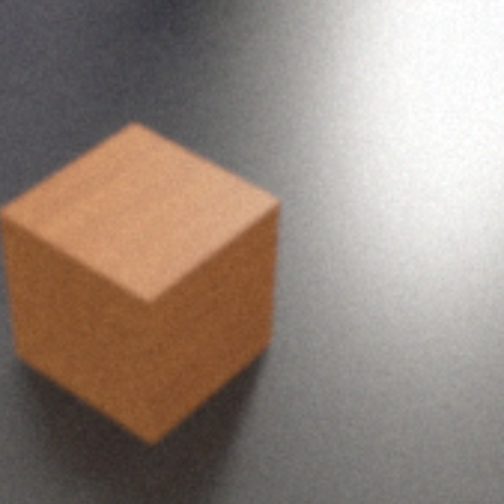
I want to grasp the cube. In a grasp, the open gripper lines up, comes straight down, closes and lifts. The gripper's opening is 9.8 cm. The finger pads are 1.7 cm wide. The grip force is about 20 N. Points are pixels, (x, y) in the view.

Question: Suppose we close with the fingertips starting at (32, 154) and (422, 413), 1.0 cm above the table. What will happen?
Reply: It's held firmly, and lifts cleanly.
